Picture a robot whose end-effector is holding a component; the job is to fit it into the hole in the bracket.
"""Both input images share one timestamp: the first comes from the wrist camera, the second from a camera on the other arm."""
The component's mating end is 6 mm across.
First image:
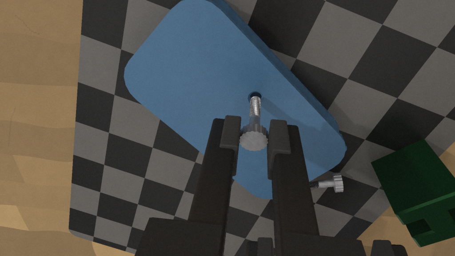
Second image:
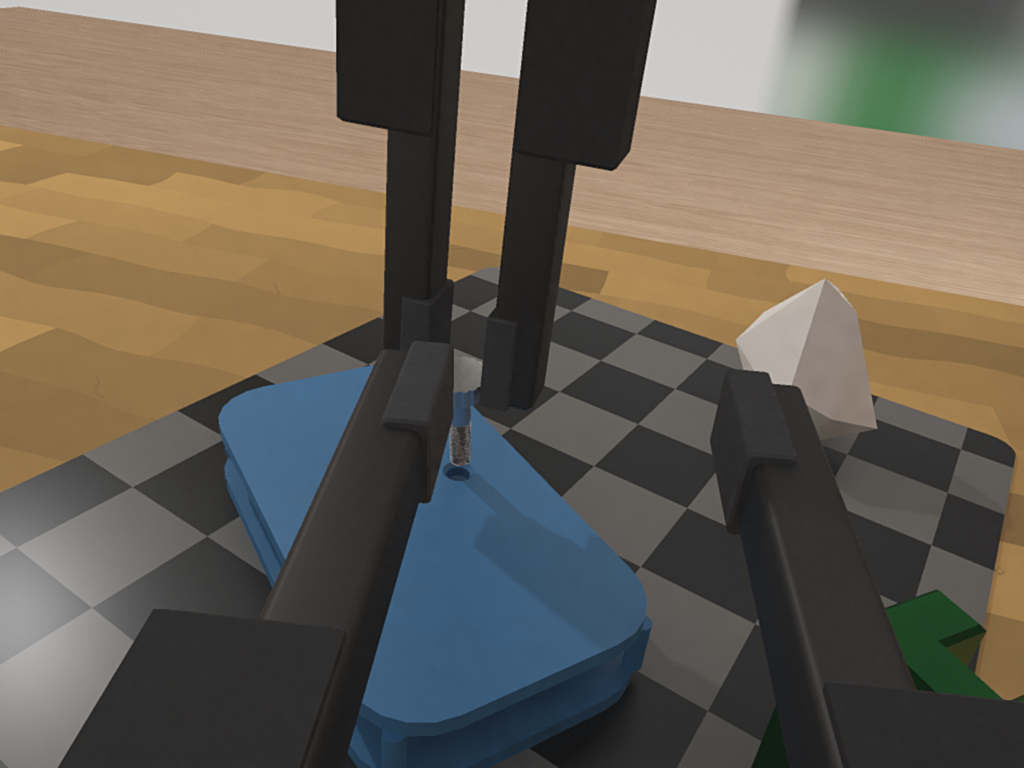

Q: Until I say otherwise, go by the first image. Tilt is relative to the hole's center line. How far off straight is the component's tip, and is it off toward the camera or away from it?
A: 11.5°, toward the camera
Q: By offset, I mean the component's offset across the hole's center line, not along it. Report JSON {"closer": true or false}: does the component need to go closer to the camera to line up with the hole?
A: {"closer": false}
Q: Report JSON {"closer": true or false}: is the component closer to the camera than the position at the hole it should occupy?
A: {"closer": true}
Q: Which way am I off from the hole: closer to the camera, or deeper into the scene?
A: Closer to the camera.
